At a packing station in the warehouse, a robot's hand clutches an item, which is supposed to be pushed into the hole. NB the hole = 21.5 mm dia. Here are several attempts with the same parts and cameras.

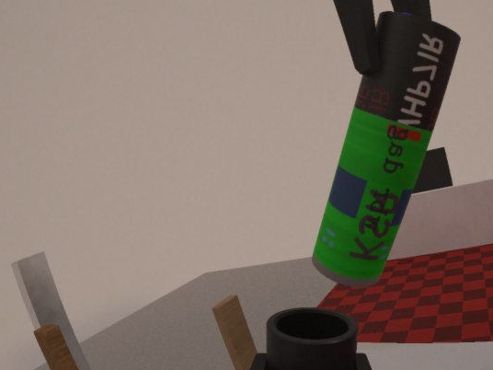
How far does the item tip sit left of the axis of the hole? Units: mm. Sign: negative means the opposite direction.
-9.1
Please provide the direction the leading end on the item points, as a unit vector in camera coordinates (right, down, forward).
[-0.24, 0.87, 0.43]

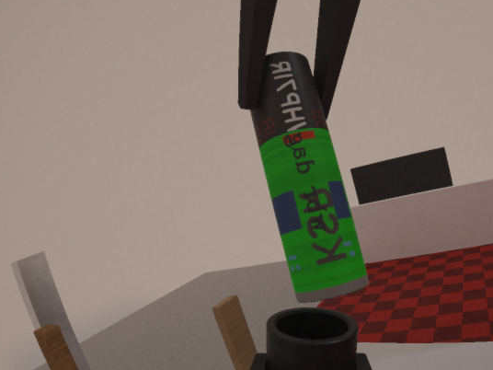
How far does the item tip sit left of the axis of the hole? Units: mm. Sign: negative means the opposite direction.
-5.7
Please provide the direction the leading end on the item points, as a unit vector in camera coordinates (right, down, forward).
[0.25, 0.97, -0.04]

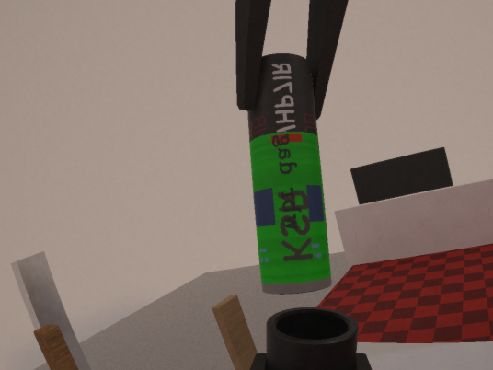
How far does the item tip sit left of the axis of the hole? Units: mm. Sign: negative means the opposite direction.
4.9
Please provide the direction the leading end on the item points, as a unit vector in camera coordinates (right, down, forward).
[0.09, 1.00, 0.01]

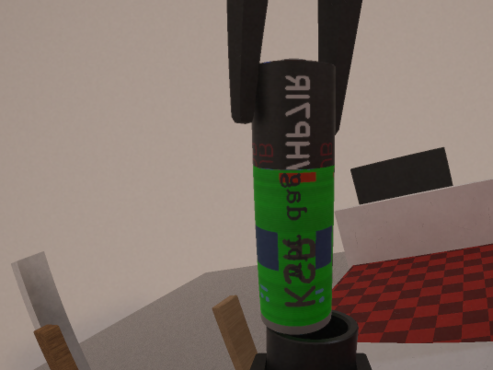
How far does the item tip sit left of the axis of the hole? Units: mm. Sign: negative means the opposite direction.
4.9
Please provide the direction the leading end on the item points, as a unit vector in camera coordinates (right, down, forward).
[0.00, 0.95, 0.32]

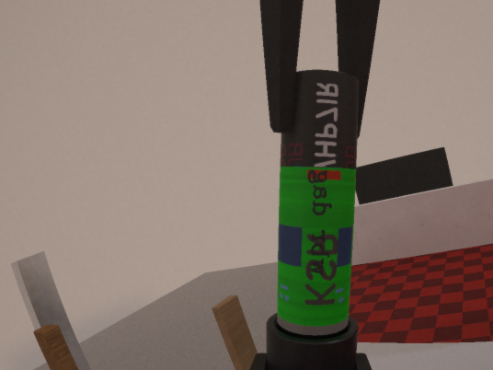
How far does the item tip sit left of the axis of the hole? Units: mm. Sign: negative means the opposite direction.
0.0
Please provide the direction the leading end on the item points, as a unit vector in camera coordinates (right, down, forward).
[-0.03, 0.99, 0.15]

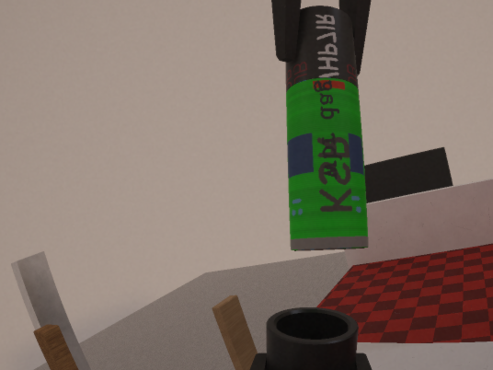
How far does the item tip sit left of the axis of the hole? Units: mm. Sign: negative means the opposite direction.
-4.0
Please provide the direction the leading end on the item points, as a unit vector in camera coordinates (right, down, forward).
[0.04, 1.00, -0.04]

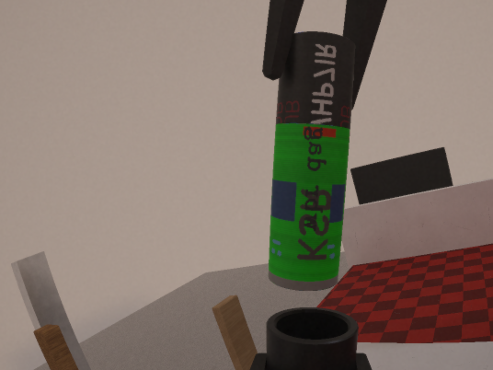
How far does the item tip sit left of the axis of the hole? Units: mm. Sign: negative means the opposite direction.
3.3
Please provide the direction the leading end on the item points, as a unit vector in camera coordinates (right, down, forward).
[-0.07, 0.97, 0.22]

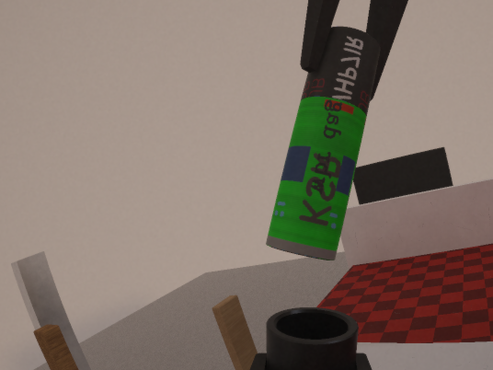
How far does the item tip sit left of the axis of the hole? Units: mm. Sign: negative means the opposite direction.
4.4
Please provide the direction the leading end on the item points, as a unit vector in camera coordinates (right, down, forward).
[-0.22, 0.97, 0.00]
